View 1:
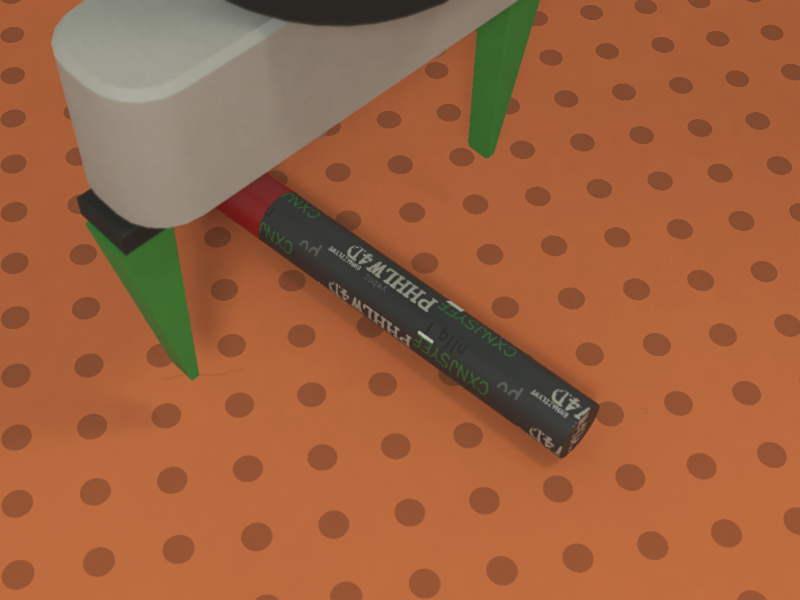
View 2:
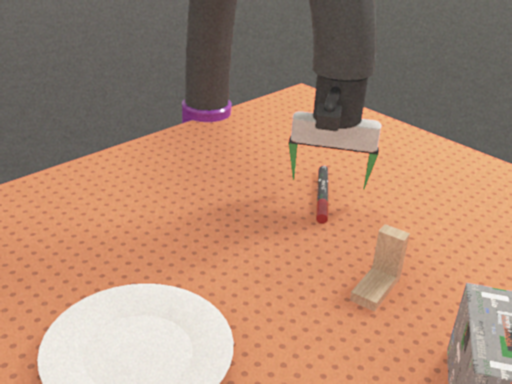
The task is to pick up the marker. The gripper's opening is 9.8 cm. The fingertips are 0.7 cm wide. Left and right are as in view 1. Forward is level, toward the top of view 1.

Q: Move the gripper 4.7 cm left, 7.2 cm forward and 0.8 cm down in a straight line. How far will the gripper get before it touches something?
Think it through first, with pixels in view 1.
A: Path of the gripper's tip: [343, 253] to [187, 70]
Height above the table: 2.4 cm to 1.5 cm
Nothing is in the way.
Answer: All the way
